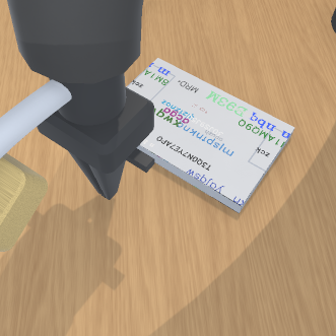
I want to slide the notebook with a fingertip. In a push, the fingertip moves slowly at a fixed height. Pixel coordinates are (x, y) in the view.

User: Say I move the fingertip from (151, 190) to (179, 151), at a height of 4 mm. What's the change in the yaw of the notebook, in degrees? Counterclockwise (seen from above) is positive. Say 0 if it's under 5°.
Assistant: 0
